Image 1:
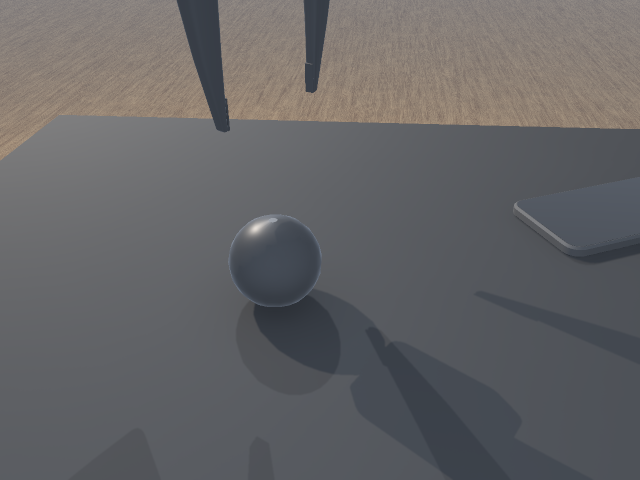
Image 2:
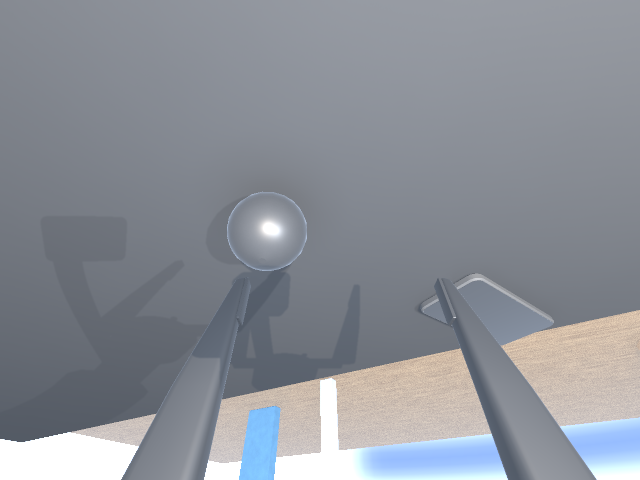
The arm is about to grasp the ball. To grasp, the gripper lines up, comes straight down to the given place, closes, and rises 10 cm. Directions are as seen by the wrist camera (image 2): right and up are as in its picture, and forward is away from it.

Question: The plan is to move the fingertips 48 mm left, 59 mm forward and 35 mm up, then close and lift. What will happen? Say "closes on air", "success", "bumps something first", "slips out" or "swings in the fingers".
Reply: slips out
